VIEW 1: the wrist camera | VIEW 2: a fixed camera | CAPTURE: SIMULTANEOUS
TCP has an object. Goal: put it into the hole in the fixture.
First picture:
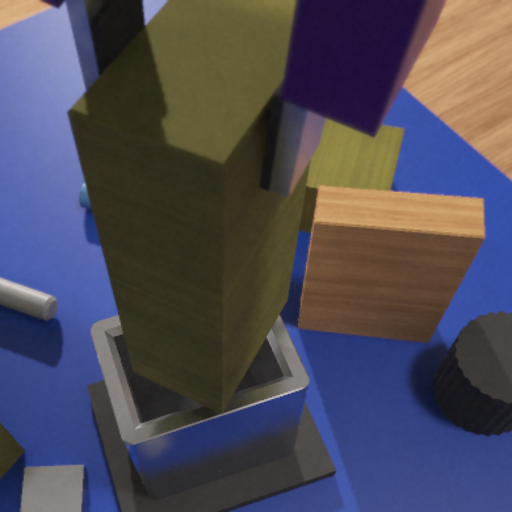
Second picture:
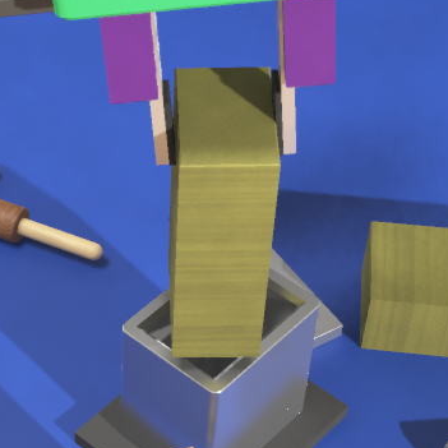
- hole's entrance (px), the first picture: [195, 353]
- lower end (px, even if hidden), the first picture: [211, 336]
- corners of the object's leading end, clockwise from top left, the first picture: [203, 268], [284, 302], [221, 412], [135, 371]
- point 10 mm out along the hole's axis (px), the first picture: [193, 336]
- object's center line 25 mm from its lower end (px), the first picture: [210, 284]
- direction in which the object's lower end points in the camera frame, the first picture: [0.05, 0.47, 0.88]
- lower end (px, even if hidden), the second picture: [212, 308]
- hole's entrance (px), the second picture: [221, 314]
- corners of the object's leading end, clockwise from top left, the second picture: [169, 263], [249, 262], [257, 356], [173, 357]
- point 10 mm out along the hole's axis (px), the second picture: [223, 294]
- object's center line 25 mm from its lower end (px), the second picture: [215, 259]
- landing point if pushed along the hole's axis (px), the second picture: [211, 322]
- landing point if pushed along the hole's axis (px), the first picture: [212, 347]
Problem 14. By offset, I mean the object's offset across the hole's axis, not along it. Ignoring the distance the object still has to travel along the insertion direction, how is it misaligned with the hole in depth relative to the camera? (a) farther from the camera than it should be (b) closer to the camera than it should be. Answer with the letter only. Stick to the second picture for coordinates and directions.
b
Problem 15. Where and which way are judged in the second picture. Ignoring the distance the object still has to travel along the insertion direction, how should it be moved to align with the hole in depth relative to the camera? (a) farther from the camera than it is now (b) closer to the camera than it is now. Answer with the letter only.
a
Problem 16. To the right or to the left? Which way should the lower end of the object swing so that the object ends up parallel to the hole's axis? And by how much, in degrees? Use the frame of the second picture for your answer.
1° left
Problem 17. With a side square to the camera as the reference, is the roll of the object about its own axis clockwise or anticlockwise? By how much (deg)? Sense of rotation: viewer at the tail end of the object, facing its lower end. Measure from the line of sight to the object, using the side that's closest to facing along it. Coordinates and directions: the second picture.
6° anticlockwise
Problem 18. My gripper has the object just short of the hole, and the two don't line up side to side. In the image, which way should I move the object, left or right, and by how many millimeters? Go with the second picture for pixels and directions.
Right, 3.3 mm
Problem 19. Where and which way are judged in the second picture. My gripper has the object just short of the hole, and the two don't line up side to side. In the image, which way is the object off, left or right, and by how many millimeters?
Left, 3.3 mm
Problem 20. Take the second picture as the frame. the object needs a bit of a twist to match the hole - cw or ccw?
cw
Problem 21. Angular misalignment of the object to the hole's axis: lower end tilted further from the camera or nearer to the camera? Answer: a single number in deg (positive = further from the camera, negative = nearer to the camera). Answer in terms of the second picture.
+2
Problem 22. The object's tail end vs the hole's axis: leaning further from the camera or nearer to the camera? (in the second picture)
nearer
